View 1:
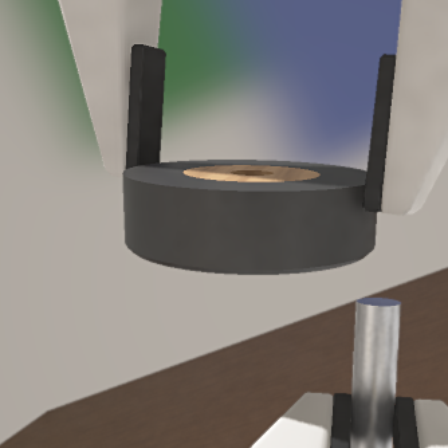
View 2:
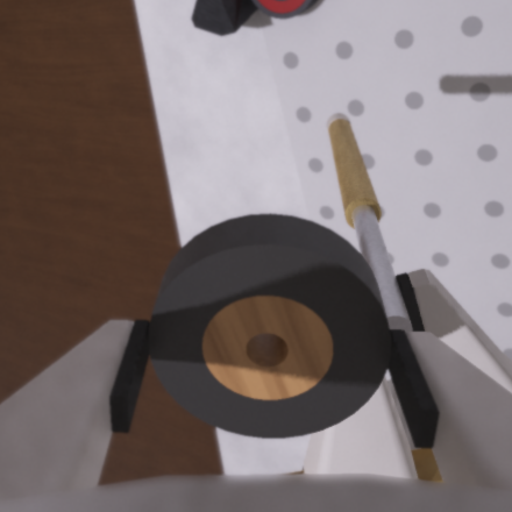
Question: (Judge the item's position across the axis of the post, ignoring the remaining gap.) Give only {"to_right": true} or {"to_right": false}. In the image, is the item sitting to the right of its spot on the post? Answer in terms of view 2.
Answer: {"to_right": false}

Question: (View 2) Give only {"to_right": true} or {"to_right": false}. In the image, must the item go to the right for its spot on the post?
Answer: {"to_right": true}

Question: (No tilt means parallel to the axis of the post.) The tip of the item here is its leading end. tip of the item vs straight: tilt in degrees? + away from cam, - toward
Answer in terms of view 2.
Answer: -6°

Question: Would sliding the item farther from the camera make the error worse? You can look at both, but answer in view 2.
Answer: No

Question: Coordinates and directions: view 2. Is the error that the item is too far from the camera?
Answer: No

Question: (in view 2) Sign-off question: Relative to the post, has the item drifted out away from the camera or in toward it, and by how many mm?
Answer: In toward the camera, 8.7 mm
